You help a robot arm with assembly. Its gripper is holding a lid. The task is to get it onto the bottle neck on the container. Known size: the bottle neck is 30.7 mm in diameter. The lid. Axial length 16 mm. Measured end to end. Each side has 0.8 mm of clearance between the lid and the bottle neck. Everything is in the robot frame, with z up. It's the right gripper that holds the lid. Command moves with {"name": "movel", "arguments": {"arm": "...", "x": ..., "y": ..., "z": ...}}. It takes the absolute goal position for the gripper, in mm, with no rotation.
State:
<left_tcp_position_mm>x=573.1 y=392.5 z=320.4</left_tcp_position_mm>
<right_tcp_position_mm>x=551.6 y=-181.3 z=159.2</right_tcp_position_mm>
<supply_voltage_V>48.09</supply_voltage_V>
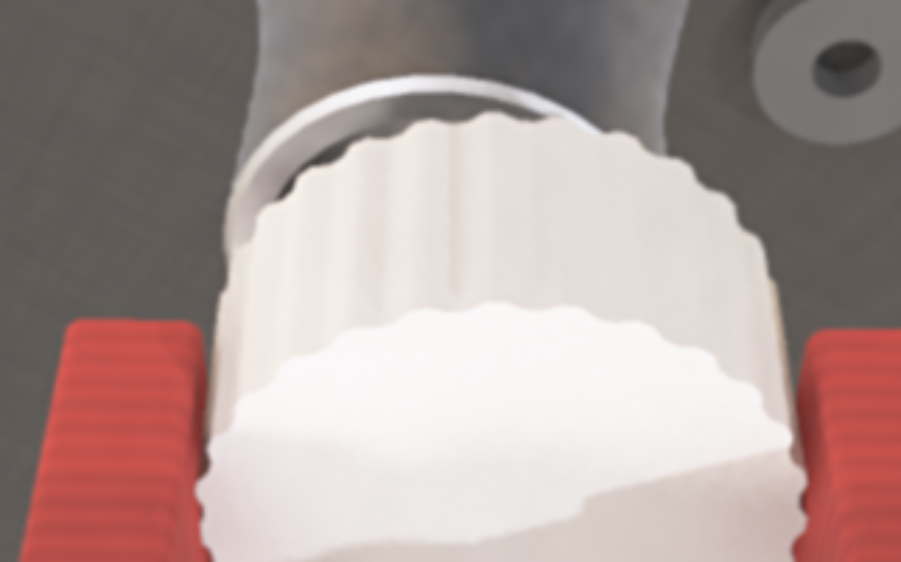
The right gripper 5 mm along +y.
{"name": "movel", "arguments": {"arm": "right", "x": 551.6, "y": -176.3, "z": 159.2}}
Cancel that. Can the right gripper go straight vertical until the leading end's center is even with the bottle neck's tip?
{"name": "movel", "arguments": {"arm": "right", "x": 551.6, "y": -181.3, "z": 151.2}}
